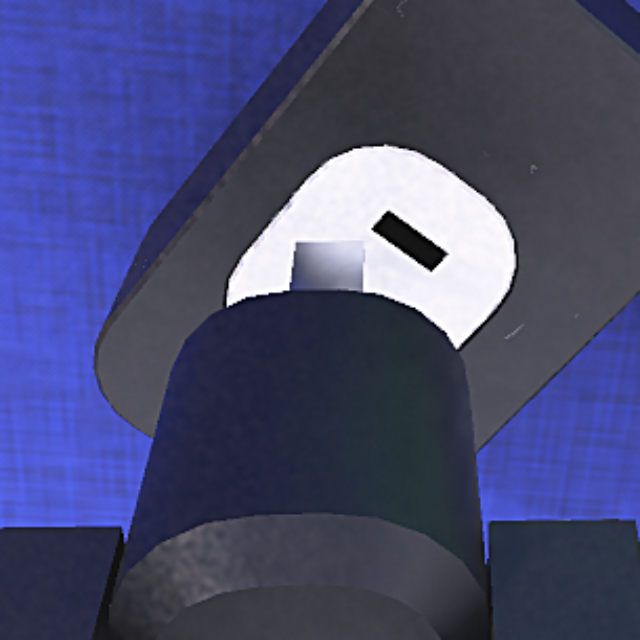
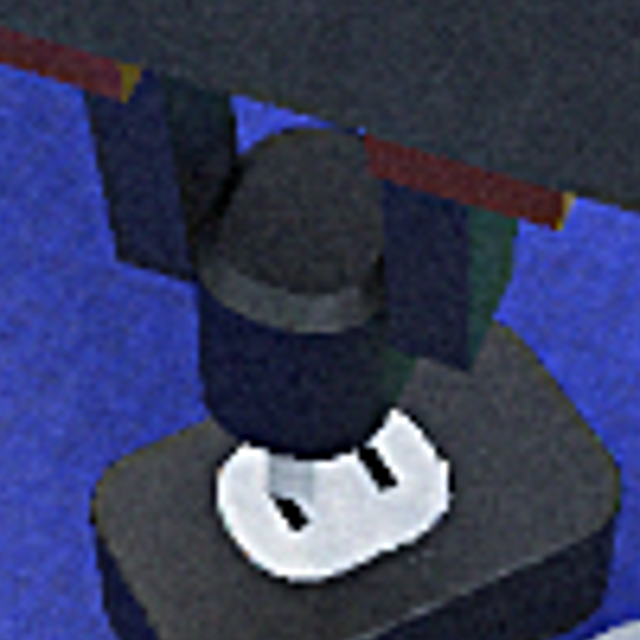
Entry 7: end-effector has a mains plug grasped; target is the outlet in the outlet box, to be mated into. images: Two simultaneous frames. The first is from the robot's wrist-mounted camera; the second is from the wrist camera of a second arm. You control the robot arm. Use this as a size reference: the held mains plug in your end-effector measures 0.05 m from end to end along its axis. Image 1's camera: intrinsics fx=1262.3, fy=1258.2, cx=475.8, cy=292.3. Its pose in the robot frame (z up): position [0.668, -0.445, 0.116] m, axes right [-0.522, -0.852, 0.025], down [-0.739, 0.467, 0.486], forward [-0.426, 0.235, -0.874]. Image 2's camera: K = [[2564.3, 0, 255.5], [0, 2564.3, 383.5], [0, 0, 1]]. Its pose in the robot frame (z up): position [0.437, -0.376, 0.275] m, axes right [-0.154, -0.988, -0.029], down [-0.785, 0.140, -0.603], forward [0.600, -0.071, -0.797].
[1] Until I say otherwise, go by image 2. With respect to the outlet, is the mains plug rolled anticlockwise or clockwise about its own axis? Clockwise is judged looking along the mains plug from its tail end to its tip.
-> anticlockwise

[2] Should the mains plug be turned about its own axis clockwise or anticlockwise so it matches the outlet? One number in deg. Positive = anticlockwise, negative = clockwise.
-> -39

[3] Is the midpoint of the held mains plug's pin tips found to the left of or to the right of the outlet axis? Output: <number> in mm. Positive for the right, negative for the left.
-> -2.8
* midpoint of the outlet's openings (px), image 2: [332, 487]
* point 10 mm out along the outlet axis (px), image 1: [364, 338]

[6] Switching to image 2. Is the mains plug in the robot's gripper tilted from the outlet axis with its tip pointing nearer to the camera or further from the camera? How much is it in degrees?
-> further, 2°

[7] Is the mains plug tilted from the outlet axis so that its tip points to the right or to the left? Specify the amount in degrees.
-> left, 1°
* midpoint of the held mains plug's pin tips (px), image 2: [310, 456]
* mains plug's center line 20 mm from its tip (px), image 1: [324, 431]
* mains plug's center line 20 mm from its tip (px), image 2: [311, 365]
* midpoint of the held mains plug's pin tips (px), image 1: [333, 304]
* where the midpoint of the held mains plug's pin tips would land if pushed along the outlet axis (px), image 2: [310, 476]

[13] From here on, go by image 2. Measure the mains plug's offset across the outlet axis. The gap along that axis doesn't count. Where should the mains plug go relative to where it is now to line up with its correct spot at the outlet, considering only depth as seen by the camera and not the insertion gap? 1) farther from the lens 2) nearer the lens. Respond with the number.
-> 2
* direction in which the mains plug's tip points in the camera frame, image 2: [0.01, 0.57, 0.82]
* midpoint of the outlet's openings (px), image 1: [369, 285]
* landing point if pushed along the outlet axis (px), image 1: [337, 282]
